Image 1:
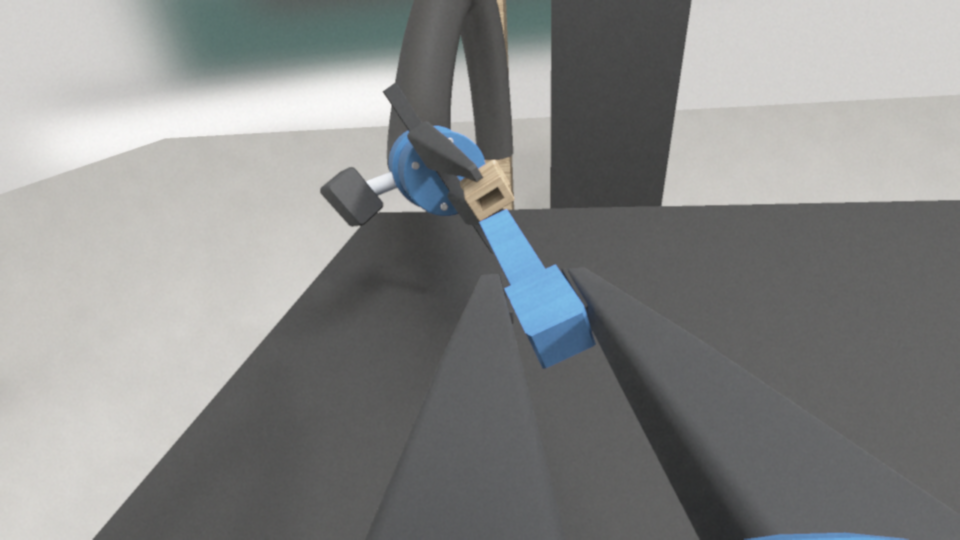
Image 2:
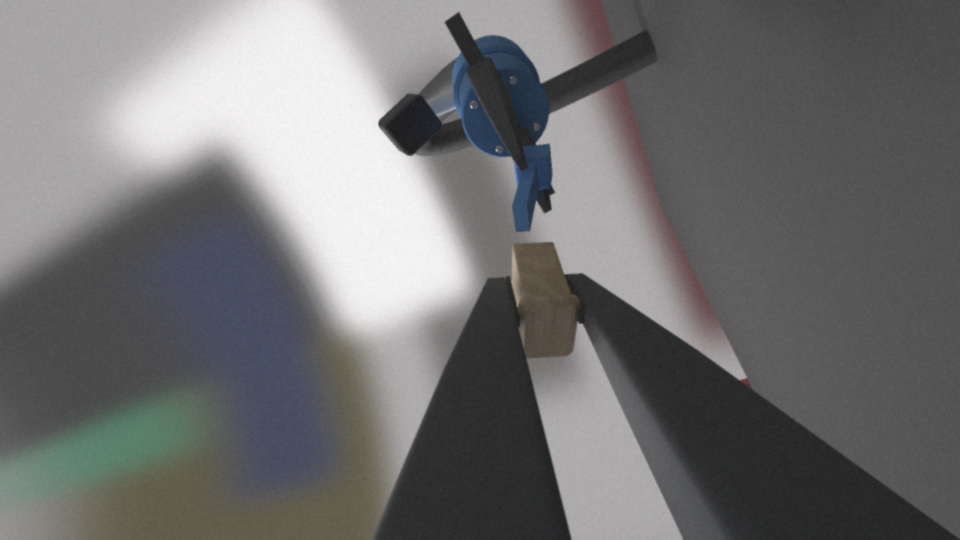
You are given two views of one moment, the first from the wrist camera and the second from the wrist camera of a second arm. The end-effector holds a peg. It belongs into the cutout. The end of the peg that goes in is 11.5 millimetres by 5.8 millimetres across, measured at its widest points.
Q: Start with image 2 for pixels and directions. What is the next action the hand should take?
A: Tilt the peg's tail end 12° to the left and 6° nearer to the camera, pivoting on its tip. Roll it 9° anticlockwise, as seen from its tail end. Shift the peg 0.6 mm further from the camera. Then guide it straight in.

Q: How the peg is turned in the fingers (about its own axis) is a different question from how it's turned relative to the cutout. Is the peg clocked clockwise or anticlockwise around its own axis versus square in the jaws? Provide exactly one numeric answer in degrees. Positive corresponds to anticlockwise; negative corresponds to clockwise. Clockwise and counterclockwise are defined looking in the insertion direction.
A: 19

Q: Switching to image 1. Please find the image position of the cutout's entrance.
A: (489, 199)

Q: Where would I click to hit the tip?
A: (495, 221)

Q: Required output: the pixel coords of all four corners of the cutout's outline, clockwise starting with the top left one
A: (474, 200), (497, 186), (504, 197), (482, 211)

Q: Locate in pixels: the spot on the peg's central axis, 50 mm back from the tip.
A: (540, 301)

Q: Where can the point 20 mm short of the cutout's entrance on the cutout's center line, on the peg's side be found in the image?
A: (494, 212)

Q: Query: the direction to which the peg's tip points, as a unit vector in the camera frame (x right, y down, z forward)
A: [-0.23, -0.56, 0.80]

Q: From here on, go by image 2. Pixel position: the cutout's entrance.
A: (531, 266)

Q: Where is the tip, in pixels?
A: (521, 218)

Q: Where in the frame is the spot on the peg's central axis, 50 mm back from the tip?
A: (532, 172)

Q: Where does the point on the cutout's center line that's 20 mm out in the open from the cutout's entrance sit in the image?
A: (524, 234)

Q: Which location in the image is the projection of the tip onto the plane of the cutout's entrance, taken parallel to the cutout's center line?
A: (532, 264)

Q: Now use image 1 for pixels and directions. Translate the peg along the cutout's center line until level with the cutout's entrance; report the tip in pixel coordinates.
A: (488, 200)

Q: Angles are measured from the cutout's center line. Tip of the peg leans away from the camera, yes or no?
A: No
